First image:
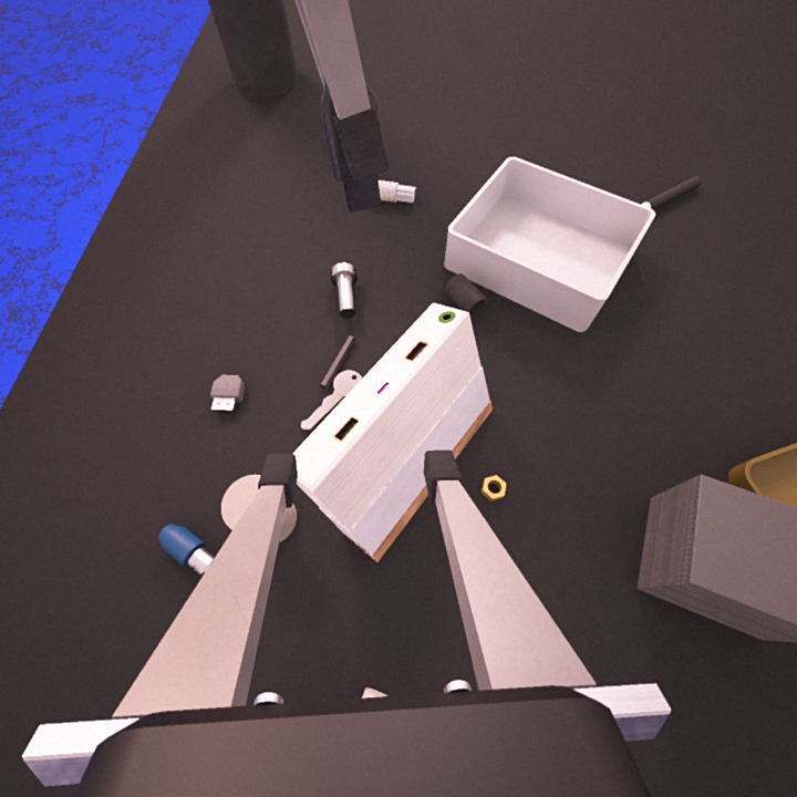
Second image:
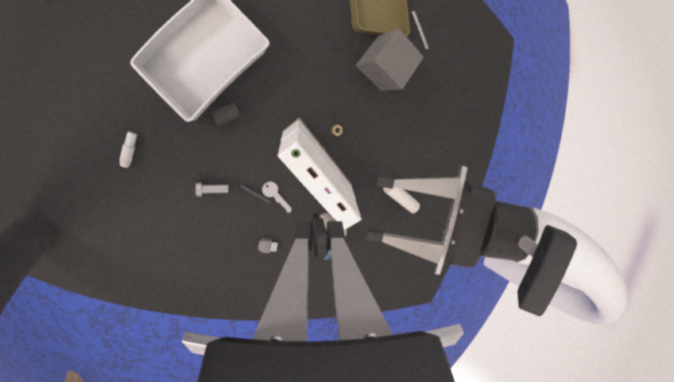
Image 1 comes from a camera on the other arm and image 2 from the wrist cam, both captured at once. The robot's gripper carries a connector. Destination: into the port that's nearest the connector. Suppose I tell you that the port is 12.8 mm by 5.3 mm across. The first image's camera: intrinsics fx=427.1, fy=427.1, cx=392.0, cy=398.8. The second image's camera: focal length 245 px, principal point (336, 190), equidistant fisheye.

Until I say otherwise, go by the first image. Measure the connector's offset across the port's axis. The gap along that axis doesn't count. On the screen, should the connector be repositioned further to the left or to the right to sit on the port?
It should be repositioned further to the left.
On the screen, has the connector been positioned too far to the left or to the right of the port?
It has been positioned too far to the right.
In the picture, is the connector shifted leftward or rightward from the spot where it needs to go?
It's shifted rightward.
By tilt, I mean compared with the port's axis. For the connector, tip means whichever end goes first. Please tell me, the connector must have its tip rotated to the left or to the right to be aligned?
To the right.
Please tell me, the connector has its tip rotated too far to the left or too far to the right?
Too far to the left.
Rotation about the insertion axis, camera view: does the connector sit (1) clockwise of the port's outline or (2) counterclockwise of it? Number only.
1
